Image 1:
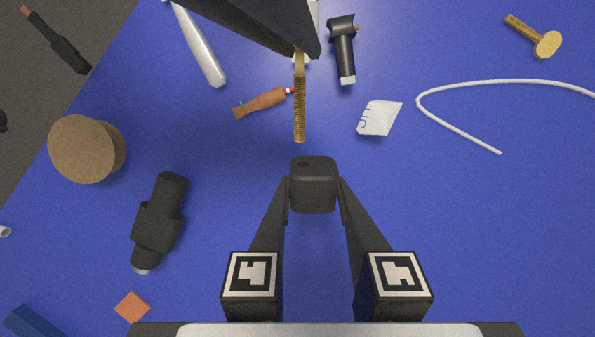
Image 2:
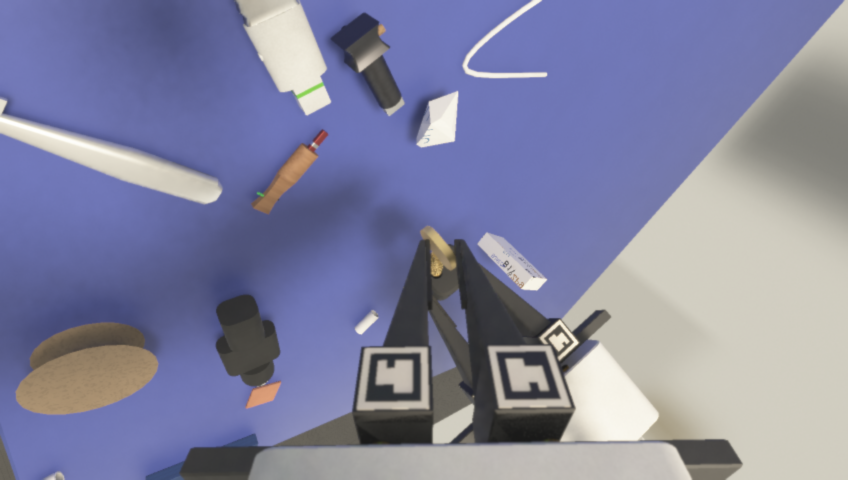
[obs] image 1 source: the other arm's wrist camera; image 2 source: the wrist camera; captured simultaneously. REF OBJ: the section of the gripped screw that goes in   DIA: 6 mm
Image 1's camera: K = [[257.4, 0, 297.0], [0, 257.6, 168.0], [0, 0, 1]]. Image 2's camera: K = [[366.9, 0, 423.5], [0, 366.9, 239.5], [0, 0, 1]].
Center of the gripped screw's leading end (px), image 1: (299, 140)
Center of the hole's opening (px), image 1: (303, 163)
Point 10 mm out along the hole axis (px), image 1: (303, 147)
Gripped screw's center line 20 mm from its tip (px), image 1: (299, 101)
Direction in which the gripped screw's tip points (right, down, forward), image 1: [0.00, 0.88, 0.48]
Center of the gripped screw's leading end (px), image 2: (435, 270)
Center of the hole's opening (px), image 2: (436, 272)
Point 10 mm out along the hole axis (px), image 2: (437, 269)
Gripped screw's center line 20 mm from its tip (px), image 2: (437, 260)
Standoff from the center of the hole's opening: 14.1 mm
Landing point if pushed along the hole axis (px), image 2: (433, 275)
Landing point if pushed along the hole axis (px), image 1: (299, 164)
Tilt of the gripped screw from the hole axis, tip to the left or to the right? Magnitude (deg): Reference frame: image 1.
0.2° right
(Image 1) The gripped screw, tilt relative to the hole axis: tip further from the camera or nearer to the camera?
Nearer
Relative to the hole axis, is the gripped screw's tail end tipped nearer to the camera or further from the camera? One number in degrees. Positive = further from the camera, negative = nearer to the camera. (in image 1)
3.4
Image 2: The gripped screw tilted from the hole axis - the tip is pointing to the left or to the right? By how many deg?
2.2° right
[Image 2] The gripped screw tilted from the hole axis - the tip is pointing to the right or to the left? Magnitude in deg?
2.2° right
